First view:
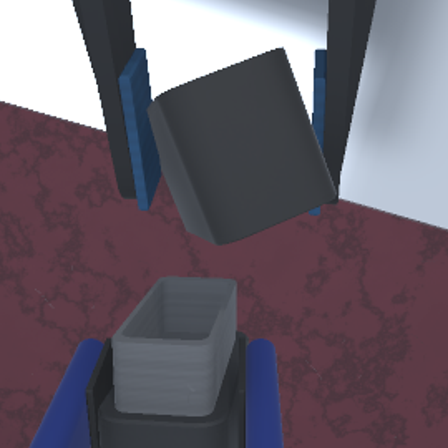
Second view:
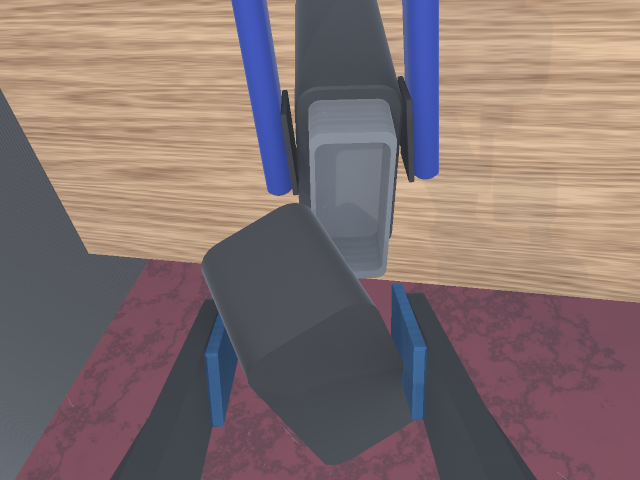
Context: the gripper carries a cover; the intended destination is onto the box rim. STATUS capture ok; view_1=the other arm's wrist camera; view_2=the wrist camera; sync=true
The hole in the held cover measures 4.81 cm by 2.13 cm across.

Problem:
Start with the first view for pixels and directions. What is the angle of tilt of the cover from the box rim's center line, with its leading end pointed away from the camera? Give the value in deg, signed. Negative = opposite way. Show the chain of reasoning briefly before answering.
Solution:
If it were straight, the cover would be seen about 79° from end-on
It's seen about 83° from end-on
Its rear end leans 83 - 79 = 4° away from the camera, so its leading end points toward the camera
So: -4
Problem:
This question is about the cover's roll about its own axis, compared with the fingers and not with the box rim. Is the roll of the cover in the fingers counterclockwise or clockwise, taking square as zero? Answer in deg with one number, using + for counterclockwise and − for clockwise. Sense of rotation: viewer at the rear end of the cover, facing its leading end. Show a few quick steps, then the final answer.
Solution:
Across its leading end, its midline runs from [199, 238] to [304, 193]
Square in the fingers, that would run from [199, 235] to [307, 195]
So it's rolled about 19° counterclockwise
So: 19
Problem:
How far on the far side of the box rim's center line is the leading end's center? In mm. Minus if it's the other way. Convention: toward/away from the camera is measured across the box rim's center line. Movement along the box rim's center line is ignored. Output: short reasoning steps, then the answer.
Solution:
The first view: leading end at [252, 215], box rim at [182, 305]
The second view: leading end at [292, 294], box rim at [351, 213]
Let g be the gap along the axis, d the offset away from the first view's camera, and s the offset to the right in the first view
s ≈ 15.9 mm
In the first view it looks 20.1 mm out along the axis: 0.95 g + 0.31 d - 0.02 s = 20.1
In the second view it looks 17.5 mm out along the axis: 0.64 g + 0.77 d + 0.03 s = 17.5
Solving: g = 19.6 mm, d = 5.8 mm
So: 5.8
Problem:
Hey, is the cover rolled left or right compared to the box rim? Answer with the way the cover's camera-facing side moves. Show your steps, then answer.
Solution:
Across its leading end, its midline runs from [199, 238] to [304, 193]
Matched to the box rim, that would run from [199, 235] to [307, 195]
So it's rolled about 20° right
So: Right
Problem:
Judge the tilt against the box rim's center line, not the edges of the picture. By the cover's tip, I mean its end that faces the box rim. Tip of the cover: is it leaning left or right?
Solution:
Right.
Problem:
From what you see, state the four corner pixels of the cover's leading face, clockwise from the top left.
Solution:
[183, 230], [274, 192], [346, 195], [220, 248]
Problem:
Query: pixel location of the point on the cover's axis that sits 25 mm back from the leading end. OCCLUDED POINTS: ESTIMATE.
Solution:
[211, 109]
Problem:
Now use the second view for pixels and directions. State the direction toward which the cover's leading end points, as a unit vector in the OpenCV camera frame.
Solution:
[-0.40, -0.62, 0.67]
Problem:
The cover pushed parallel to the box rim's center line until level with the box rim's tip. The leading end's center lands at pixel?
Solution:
[292, 238]
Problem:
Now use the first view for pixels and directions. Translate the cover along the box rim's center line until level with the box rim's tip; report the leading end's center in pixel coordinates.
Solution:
[251, 297]
